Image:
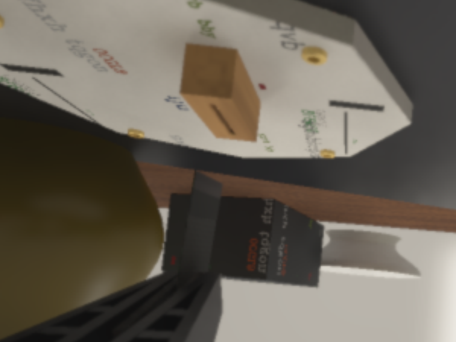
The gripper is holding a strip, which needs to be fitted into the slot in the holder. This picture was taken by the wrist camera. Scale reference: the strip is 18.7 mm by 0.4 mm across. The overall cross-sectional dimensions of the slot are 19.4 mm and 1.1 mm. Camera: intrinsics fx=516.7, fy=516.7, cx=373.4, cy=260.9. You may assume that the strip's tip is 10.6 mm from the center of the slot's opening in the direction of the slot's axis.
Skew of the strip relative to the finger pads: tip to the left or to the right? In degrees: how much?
Right, 7 degrees
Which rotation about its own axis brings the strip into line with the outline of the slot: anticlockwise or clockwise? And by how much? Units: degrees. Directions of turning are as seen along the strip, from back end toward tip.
Clockwise, 4 degrees
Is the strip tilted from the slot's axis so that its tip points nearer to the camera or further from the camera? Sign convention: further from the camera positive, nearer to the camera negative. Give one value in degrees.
-5
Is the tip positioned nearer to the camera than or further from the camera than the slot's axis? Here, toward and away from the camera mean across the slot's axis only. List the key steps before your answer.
Tip at (209, 177), slot at (222, 120)
Gap along the axis ≈ 10.6 mm
Pushed straight in, it lands at (214, 134)
Its miss has a component of 14.9 px further from the camera
Scale that way ≈ 1.23 px/mm
Offset = 14.9 / 1.23 = 12.1 mm
=> Further
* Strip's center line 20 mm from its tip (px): (196, 259)
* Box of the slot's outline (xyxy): [208, 104, 234, 134]
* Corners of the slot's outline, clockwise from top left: (208, 104), (214, 105), (234, 134), (230, 134)
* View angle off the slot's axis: 73 degrees
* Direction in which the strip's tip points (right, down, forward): [0.16, -0.99, 0.00]
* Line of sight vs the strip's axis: 84 degrees
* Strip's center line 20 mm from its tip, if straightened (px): (200, 259)
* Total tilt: 6 degrees
